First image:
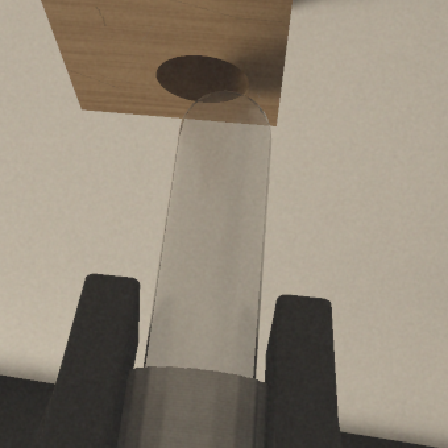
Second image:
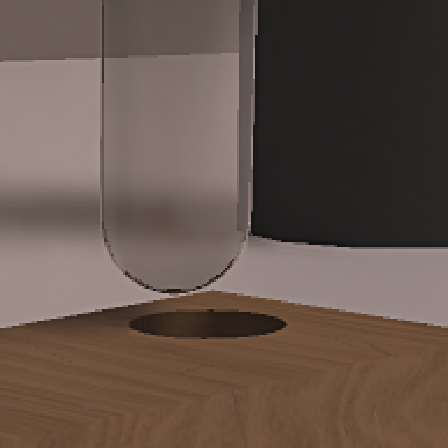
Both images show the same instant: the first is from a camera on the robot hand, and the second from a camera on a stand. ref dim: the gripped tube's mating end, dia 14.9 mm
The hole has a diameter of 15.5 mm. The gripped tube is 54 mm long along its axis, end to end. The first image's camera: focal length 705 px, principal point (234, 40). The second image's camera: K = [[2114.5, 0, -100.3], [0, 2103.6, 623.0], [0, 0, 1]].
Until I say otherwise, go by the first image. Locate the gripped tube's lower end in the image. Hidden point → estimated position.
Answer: (229, 97)

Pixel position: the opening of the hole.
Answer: (202, 80)

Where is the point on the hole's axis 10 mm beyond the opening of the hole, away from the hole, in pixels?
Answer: (195, 134)

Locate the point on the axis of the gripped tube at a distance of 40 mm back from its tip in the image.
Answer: (200, 360)

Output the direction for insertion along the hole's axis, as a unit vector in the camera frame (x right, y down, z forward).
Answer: [0.09, -0.83, 0.55]

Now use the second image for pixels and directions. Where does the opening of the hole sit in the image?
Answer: (207, 323)

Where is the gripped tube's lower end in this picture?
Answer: (174, 291)

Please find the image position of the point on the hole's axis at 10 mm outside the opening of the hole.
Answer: (209, 223)

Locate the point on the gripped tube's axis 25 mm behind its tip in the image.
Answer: (178, 35)

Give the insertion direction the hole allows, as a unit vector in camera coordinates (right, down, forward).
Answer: [0.03, 0.95, 0.32]

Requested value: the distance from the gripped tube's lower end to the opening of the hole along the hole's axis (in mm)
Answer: 2.7 mm

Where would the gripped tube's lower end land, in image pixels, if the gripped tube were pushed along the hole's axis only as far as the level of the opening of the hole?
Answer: (173, 317)

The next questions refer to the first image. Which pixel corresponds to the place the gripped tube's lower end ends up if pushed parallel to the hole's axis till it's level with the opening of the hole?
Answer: (230, 83)

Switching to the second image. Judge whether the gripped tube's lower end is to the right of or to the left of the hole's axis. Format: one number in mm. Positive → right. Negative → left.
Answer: -3.3

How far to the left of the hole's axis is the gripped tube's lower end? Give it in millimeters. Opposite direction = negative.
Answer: +3.3

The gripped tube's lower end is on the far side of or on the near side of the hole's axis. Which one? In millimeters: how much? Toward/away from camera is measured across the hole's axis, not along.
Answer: Far side, 3.4 mm

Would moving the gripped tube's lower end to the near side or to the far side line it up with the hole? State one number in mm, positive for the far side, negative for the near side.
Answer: -3.4

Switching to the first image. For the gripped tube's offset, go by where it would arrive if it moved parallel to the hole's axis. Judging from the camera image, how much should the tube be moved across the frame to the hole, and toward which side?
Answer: 4.8 mm toward the left
